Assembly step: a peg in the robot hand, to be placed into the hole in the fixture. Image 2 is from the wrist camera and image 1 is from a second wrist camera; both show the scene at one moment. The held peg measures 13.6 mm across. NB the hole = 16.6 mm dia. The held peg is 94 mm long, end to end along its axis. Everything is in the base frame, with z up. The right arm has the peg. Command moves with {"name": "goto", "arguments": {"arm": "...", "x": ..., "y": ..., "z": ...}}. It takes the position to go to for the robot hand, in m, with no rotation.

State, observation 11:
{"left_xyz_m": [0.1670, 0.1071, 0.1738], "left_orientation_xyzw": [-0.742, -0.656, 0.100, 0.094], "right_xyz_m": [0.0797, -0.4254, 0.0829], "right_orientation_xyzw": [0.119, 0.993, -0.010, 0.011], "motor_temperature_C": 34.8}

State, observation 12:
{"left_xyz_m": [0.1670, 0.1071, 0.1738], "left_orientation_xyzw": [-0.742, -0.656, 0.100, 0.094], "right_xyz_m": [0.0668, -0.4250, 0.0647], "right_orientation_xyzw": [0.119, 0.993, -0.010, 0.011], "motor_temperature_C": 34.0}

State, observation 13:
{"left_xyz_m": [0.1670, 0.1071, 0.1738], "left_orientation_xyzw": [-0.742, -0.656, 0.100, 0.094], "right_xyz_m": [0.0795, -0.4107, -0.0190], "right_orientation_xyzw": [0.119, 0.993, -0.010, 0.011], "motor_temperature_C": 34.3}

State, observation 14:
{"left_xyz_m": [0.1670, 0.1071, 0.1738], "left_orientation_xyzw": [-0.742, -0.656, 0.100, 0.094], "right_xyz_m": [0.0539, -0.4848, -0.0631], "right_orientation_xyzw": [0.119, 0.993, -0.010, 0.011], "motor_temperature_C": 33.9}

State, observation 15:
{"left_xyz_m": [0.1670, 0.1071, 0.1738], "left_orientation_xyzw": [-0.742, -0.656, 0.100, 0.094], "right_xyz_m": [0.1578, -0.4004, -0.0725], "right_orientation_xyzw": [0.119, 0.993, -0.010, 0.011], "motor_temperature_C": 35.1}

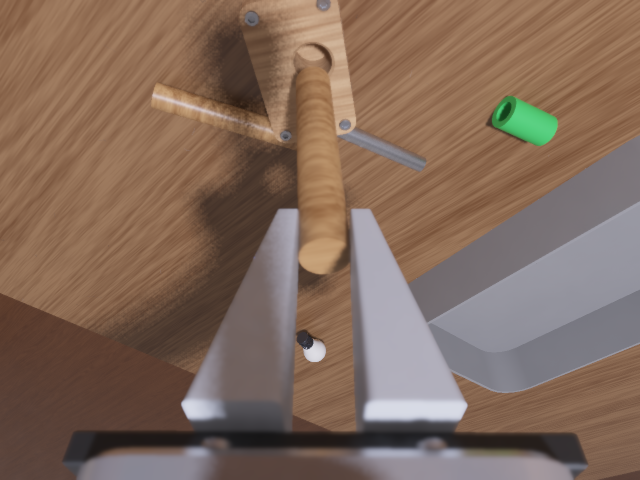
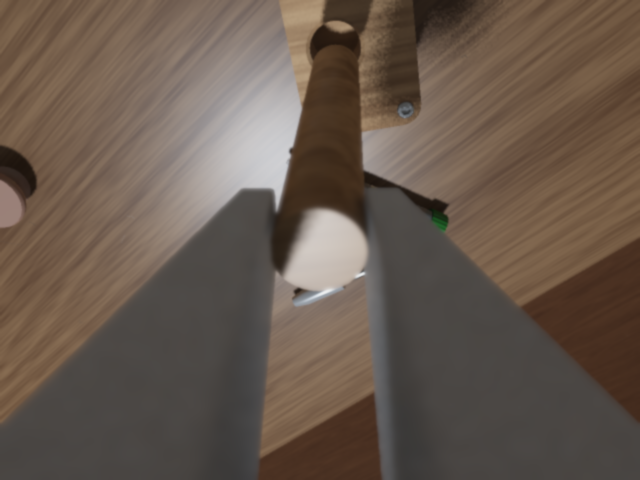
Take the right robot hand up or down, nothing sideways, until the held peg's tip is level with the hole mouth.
{"name": "goto", "arguments": {"arm": "right", "x": 0.1578, "y": -0.4004, "z": -0.0918}}
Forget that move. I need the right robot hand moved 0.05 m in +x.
{"name": "goto", "arguments": {"arm": "right", "x": 0.2078, "y": -0.4004, "z": -0.0725}}
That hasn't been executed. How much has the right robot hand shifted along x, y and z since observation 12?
[0.0910, 0.0246, -0.1372]
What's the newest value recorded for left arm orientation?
[-0.742, -0.656, 0.100, 0.094]
